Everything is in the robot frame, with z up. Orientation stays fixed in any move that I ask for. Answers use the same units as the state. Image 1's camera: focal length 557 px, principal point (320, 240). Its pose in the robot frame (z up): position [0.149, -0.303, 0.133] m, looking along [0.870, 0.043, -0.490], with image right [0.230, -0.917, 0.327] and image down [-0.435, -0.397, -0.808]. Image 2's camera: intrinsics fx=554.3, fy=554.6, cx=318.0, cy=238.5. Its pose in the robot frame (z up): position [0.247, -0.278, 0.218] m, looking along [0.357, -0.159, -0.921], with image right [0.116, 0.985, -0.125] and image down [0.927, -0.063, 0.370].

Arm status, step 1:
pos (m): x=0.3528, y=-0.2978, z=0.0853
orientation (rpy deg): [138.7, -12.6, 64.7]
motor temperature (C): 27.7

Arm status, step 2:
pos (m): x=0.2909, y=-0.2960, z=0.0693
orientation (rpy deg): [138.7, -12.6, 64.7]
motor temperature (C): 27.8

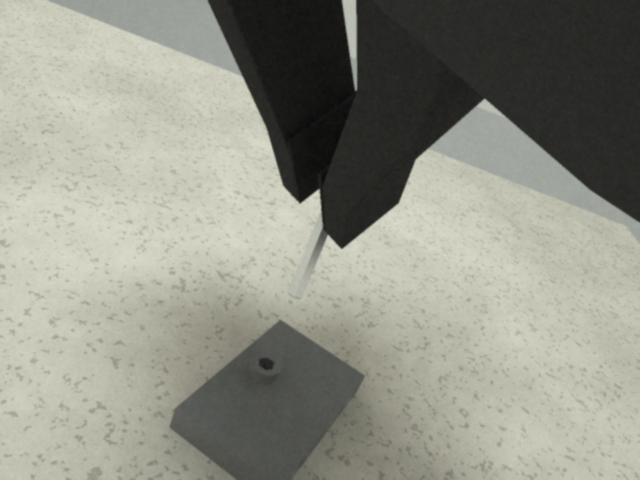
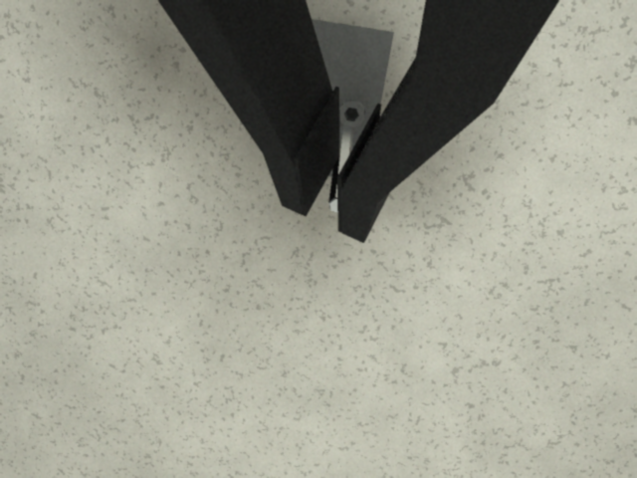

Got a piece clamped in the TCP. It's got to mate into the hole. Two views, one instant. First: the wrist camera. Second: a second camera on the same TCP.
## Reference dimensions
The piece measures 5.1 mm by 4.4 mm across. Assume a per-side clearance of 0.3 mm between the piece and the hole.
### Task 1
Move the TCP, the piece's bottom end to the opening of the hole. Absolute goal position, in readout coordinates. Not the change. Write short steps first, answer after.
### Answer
Now at x=0.2909, y=-0.2960, z=0.0693
Move by x=-0.0008, y=0.0001, z=-0.0276
x: 0.2909 - 0.0008 = 0.2901
y: -0.2960 + 0.0001 = -0.2959
z: 0.0693 - 0.0276 = 0.0417
Answer: x=0.2901, y=-0.2959, z=0.0417
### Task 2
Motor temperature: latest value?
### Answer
27.8 C
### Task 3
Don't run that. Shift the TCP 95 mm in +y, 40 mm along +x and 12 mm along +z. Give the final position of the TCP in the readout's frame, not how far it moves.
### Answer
x=0.3309, y=-0.2010, z=0.0813
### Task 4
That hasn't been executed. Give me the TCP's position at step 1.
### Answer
x=0.3528, y=-0.2978, z=0.0853
